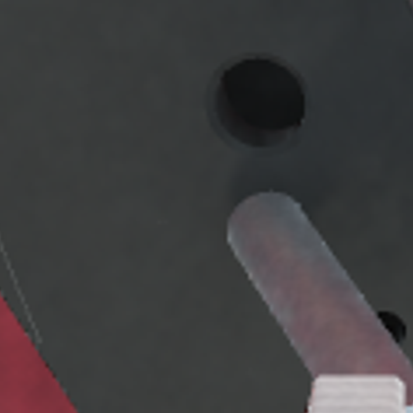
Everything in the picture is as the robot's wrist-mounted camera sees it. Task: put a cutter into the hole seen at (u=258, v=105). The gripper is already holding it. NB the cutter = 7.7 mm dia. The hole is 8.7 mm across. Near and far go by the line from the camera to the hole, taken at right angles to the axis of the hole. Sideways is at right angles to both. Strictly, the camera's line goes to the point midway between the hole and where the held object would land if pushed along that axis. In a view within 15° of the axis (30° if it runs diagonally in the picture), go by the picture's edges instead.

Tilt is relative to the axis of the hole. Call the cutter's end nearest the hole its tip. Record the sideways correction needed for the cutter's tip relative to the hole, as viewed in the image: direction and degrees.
Right, 29°

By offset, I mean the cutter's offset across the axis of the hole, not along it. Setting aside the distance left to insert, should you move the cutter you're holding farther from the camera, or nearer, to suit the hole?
Nearer

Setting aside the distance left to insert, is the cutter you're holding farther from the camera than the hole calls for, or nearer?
Farther

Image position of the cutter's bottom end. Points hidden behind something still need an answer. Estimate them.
x=262, y=222

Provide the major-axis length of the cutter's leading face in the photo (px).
63

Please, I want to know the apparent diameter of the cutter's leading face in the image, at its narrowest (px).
52

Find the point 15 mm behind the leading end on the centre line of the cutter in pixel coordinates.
x=315, y=302

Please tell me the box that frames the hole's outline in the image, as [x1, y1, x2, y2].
[213, 60, 303, 149]

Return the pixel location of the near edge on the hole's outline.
x=279, y=66

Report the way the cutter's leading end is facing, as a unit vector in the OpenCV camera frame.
[-0.44, -0.57, 0.70]

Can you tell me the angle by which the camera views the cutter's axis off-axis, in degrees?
35

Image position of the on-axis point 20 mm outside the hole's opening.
x=223, y=163

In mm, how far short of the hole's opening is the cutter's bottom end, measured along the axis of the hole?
1.7 mm

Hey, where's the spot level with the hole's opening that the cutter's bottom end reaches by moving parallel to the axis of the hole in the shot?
x=264, y=217

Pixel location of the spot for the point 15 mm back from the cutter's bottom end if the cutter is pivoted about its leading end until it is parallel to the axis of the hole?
x=237, y=274
